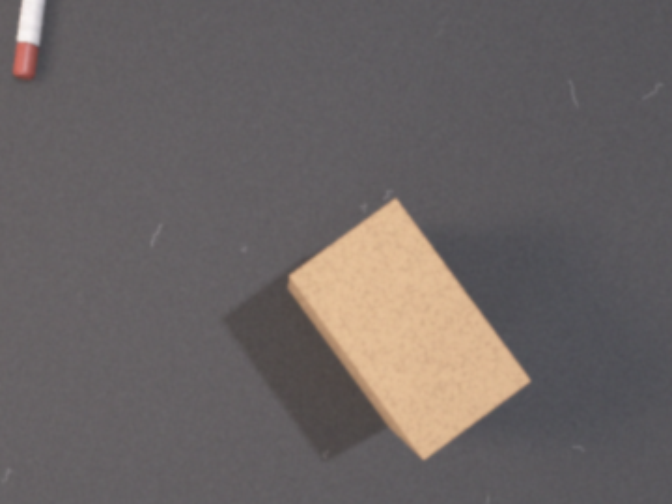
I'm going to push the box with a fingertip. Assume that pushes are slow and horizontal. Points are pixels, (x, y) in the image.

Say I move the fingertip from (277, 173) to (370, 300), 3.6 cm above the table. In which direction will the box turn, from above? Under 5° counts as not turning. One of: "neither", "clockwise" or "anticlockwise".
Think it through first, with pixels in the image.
In the image, it goes mostly down.
The center of mass is at (392, 328).
The push's line passes through the center of mass.
Pushing down, through the center of mass, slides it with almost no turn.
Answer: neither
